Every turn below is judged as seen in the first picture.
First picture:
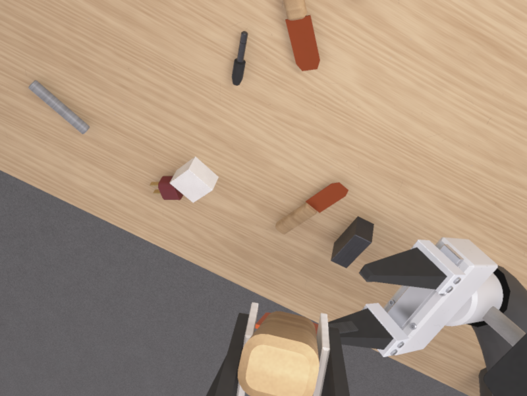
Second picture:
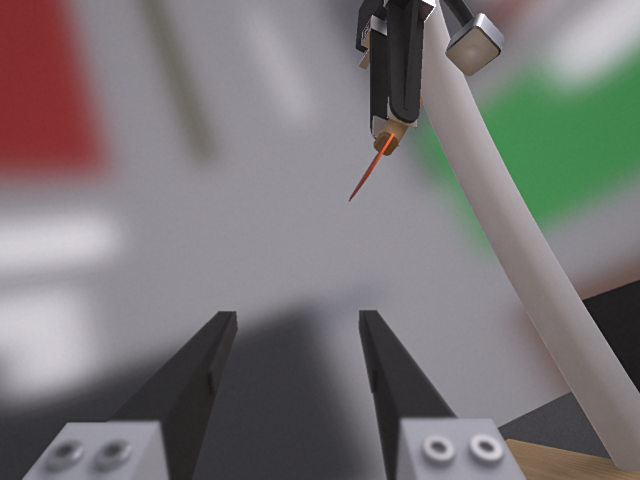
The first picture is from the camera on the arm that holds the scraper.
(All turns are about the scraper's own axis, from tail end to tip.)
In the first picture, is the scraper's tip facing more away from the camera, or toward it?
Away

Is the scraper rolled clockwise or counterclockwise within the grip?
Clockwise
